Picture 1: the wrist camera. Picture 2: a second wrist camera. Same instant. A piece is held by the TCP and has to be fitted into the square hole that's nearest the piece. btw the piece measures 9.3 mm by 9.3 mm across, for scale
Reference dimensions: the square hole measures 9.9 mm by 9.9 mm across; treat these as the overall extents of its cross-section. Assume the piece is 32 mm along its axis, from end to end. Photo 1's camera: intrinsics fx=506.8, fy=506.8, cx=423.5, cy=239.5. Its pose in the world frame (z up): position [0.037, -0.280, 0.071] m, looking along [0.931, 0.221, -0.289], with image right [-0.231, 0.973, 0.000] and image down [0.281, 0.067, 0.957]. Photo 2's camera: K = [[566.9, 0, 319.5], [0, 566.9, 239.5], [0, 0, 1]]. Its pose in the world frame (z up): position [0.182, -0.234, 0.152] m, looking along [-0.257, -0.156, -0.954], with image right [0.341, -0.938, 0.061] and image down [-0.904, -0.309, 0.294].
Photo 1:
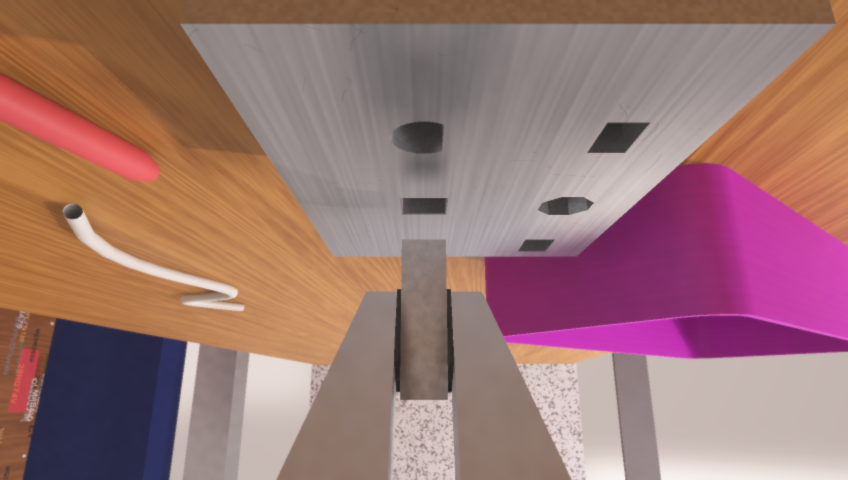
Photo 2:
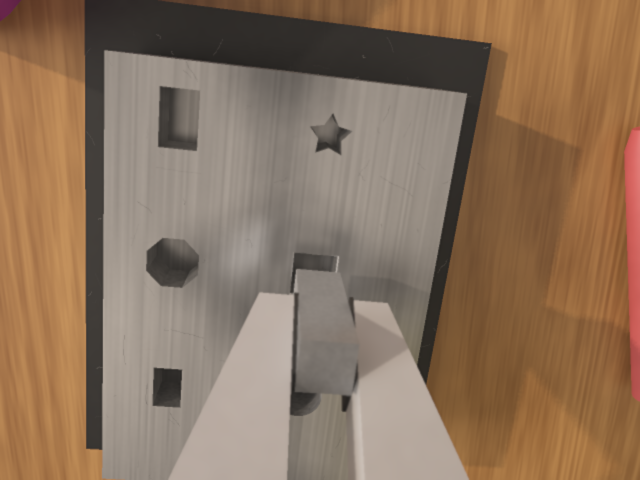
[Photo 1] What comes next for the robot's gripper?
It's lined up and straight, so guide it straight in.
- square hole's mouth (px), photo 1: (423, 206)
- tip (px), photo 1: (423, 245)
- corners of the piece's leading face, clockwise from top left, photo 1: (401, 239), (446, 239), (444, 251), (403, 251)
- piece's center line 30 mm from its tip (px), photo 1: (424, 388)
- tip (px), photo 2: (315, 291)
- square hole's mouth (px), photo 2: (313, 275)
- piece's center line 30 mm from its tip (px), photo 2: (325, 361)
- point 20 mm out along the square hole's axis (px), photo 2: (318, 311)
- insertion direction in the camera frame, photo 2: [-0.06, -0.29, 0.95]
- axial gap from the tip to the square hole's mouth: 9 mm
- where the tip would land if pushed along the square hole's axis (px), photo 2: (313, 275)
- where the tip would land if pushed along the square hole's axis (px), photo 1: (423, 206)
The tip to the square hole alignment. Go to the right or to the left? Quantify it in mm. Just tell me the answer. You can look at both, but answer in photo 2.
0 mm
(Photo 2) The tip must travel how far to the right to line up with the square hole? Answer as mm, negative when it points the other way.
0
